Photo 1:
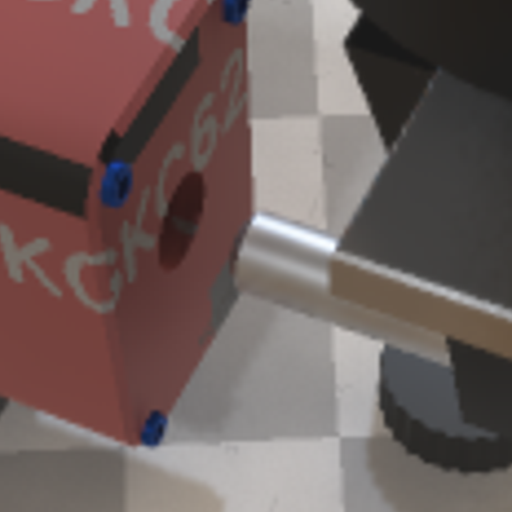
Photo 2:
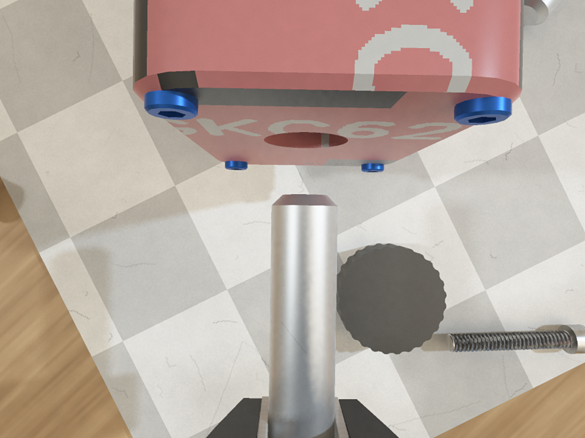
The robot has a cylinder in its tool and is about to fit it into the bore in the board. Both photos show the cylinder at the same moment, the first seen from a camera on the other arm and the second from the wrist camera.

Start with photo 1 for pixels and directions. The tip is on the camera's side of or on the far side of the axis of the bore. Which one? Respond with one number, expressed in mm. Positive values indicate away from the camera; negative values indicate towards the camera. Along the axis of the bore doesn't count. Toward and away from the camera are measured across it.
0.8
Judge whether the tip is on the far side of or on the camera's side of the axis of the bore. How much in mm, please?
0.8 mm to the far side
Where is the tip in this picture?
[240, 246]
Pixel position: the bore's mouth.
[181, 221]
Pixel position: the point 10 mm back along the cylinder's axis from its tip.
[301, 268]
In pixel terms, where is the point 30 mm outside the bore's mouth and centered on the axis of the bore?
[364, 285]
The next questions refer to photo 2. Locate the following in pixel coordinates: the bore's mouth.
[305, 141]
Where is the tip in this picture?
[304, 195]
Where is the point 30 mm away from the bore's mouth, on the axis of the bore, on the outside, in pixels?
[303, 304]
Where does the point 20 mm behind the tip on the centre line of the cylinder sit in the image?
[303, 302]
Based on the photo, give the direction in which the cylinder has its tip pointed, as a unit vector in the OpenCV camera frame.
[0.01, -1.00, -0.01]
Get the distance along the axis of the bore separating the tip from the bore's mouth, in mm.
9.9
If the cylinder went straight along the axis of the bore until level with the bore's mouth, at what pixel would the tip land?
[305, 142]
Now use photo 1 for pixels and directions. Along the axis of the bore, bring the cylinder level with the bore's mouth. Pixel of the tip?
[182, 226]
